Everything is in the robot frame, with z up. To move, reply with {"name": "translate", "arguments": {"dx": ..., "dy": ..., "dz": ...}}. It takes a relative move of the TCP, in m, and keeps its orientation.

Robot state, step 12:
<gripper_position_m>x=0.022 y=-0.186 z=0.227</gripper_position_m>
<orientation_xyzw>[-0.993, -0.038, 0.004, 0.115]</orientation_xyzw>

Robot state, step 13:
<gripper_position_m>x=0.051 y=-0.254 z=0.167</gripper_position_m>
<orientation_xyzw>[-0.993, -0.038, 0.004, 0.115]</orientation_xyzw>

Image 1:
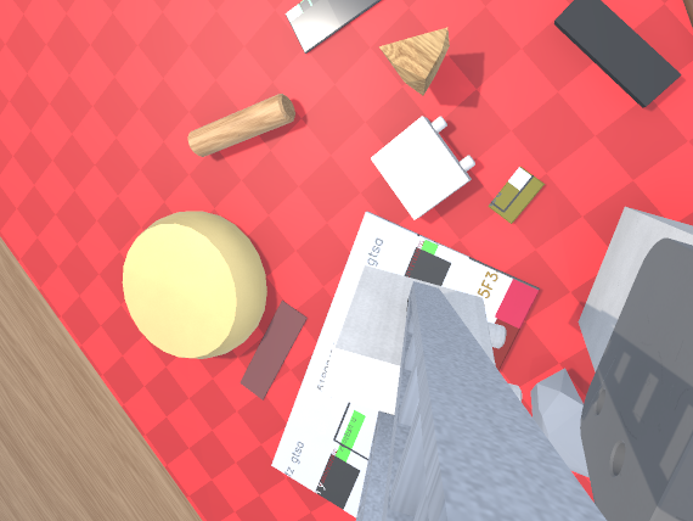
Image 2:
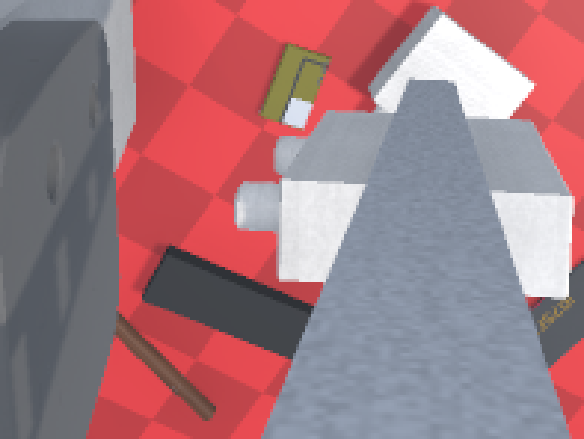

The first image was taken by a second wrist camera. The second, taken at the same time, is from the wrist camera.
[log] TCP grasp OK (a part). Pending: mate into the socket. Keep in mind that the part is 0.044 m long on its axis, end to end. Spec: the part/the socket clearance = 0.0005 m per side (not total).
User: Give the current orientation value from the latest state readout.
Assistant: [-0.993, -0.038, 0.004, 0.115]
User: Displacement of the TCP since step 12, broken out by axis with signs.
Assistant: x=0.029 y=-0.068 z=-0.060
